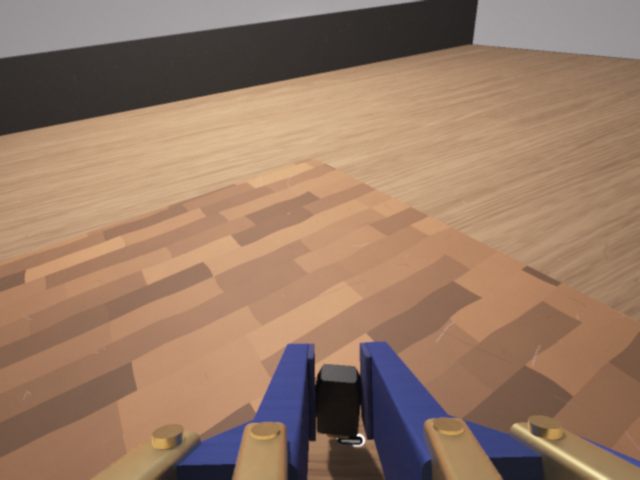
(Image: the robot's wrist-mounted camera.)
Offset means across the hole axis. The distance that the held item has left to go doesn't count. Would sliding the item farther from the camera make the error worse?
Yes

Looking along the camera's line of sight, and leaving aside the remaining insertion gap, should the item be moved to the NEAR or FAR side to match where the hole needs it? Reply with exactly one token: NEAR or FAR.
NEAR

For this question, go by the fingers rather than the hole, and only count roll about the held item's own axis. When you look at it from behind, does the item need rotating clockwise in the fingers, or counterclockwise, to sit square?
counterclockwise

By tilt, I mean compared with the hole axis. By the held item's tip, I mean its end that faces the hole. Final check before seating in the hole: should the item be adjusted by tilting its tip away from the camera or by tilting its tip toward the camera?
It should be adjusted by tilting its tip 2° toward the camera.

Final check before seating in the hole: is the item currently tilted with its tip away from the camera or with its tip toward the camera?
It is tilted with its tip 2° away from the camera.

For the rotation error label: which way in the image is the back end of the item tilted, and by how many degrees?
Right, 4°
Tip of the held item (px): (337, 434)
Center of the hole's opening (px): (350, 440)
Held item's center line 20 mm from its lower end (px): (338, 403)
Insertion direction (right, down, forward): [0.09, 0.82, 0.56]
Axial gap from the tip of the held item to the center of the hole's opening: 1.9 mm
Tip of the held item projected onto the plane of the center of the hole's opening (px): (337, 437)
